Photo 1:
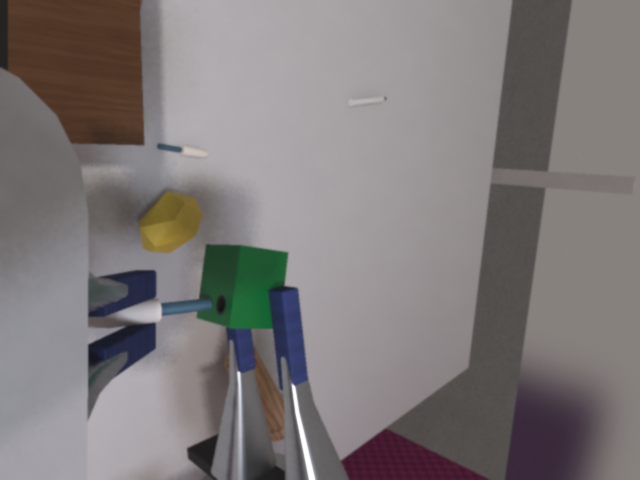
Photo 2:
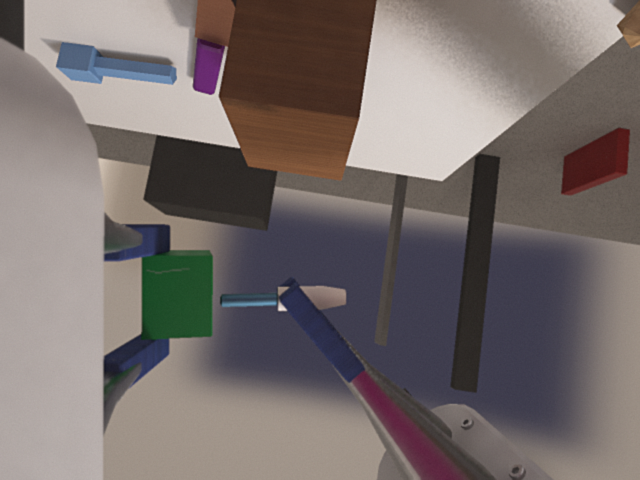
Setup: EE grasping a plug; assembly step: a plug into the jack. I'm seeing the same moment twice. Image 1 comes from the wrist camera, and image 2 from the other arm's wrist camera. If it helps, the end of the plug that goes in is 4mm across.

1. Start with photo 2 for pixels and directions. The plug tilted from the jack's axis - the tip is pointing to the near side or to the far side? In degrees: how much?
Far side, 9.3 deg
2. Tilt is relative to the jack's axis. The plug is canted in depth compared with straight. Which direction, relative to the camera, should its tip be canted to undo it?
Toward the camera
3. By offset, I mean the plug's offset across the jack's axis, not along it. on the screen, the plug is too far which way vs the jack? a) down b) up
b
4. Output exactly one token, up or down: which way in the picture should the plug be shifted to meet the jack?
down
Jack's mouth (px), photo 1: (220, 304)
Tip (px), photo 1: (210, 303)
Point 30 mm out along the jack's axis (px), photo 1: (130, 300)
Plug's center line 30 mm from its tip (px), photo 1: (116, 314)
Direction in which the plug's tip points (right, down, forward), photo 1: [0.78, -0.02, 0.63]
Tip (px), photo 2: (220, 300)
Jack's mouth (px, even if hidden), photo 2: (211, 307)
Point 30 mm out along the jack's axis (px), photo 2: (305, 304)
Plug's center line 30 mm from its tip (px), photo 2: (316, 297)
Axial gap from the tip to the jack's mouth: 2.7 mm
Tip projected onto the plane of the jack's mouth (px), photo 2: (211, 300)
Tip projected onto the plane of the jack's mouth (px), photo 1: (217, 304)
